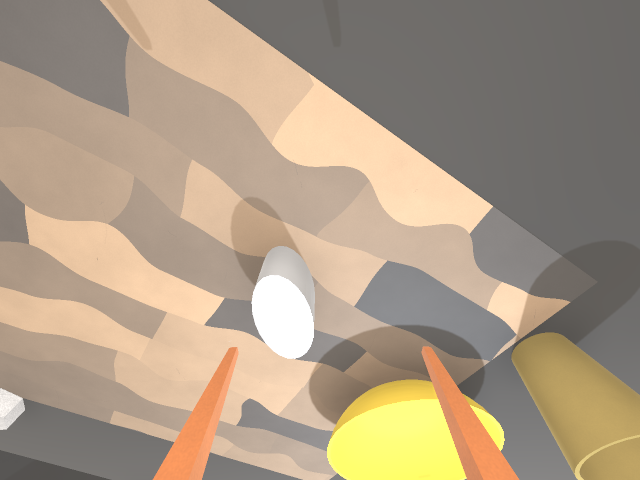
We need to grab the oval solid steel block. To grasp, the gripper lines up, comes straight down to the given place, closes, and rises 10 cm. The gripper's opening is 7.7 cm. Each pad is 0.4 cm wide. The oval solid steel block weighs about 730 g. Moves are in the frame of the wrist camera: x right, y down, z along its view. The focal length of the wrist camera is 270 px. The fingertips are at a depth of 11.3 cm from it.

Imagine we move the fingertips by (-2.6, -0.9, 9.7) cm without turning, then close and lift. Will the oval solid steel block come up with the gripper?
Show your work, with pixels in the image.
Open fingertips: (242, 287) and (341, 286)
Their height above the table: 0.8 cm
Way in: clear.
The fingers overlap it by 2.9 cm from their tips.
Width at the pads: 4.0 cm
Once gripped, the pads press on it about 5° from head-on.
Weight: about 730 g
Center of mass: (286, 302), 0.6 cm horizontally from the middle of where it's gripped
The pads can hold that.
Answer: Yes.
